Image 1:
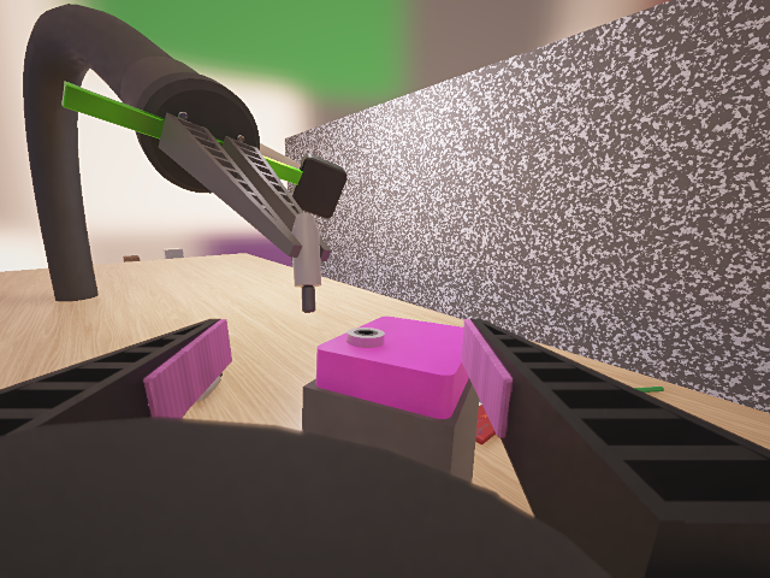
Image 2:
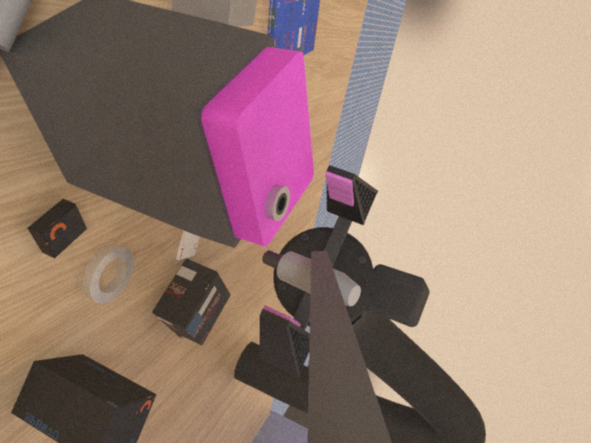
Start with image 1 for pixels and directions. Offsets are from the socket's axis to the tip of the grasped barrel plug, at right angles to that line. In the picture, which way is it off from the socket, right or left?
left

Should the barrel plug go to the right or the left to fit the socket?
It should go to the right.

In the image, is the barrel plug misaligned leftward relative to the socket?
Yes

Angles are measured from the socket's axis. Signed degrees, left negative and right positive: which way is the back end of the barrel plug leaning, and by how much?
-5.0°

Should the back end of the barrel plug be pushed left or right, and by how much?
Right, 5.0°

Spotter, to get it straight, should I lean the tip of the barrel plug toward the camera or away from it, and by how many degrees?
Away from the camera, 14.7°

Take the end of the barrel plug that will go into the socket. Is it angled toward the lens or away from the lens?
Toward the lens

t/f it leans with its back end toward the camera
false

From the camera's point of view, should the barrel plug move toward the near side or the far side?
Toward the near side.

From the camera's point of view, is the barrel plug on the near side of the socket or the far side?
The far side.

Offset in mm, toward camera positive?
-9 mm
